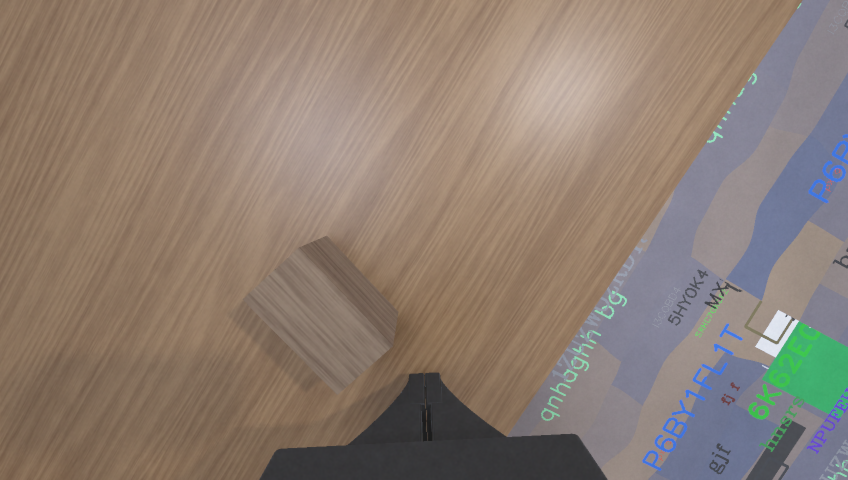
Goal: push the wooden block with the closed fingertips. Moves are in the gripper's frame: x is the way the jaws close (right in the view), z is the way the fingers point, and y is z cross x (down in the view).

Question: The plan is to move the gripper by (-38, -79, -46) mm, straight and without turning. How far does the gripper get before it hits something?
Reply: About 22 mm
